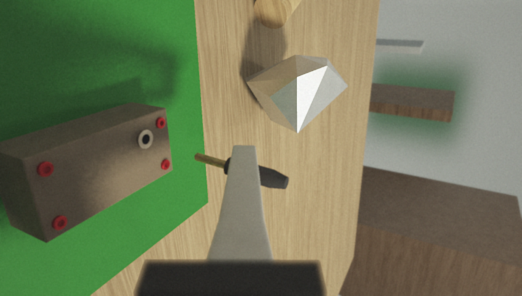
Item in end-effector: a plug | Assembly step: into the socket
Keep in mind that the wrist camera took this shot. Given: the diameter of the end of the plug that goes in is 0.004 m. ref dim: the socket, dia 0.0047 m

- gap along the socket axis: 11 mm
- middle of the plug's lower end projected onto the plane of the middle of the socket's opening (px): (178, 152)
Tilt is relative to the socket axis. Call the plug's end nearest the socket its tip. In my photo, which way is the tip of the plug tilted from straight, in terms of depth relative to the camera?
Toward the camera
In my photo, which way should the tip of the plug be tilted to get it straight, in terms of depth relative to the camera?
Away from the camera
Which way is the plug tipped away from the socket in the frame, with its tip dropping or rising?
rising
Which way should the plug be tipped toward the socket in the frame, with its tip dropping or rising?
dropping
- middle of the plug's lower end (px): (195, 156)
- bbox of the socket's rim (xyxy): [141, 133, 149, 144]
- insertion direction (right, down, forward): [-0.88, -0.18, 0.44]
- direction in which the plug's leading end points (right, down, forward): [-0.90, -0.24, 0.36]
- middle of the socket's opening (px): (145, 139)
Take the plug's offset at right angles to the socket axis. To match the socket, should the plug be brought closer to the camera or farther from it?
Closer
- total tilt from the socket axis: 5 degrees
